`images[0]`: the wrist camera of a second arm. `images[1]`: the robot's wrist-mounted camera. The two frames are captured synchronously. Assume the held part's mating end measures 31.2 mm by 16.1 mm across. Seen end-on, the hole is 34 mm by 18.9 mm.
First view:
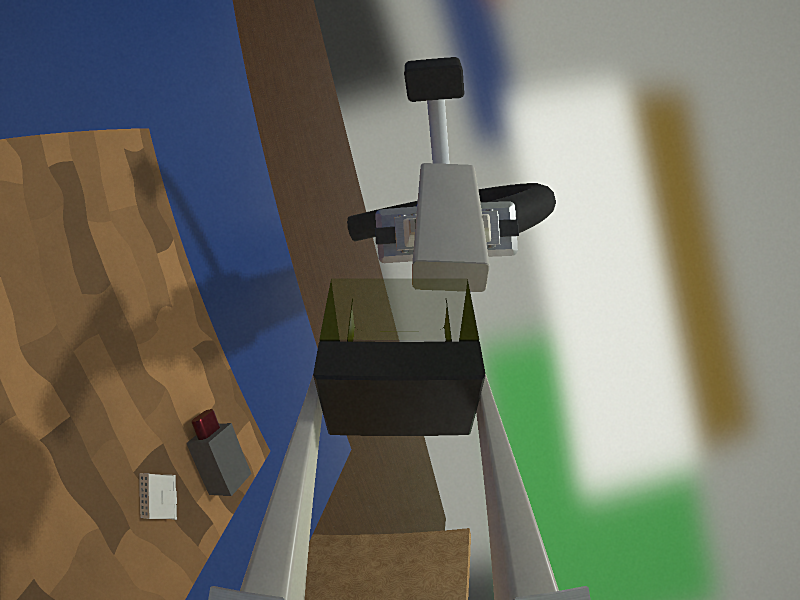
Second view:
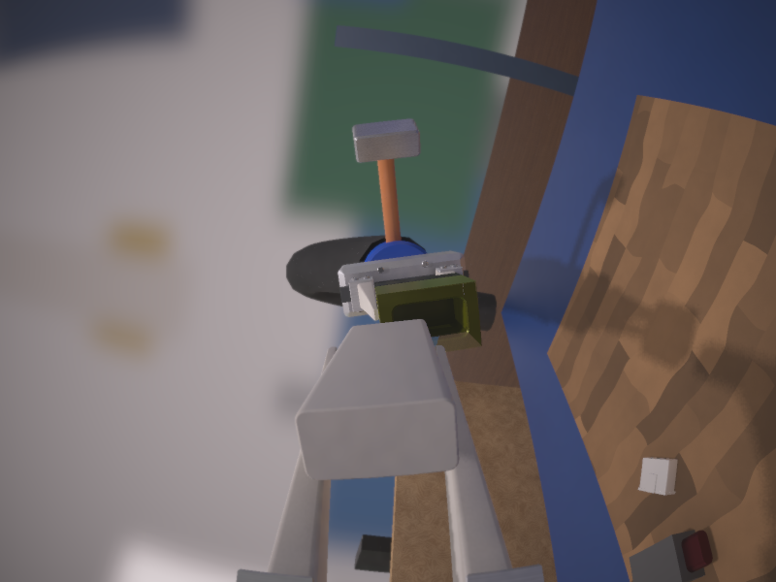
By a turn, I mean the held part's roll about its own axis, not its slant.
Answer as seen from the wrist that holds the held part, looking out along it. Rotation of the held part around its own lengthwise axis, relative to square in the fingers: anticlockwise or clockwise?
anticlockwise

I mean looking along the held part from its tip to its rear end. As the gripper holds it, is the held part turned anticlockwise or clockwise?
clockwise

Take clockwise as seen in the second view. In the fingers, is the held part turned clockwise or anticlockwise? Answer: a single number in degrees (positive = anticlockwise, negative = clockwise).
6
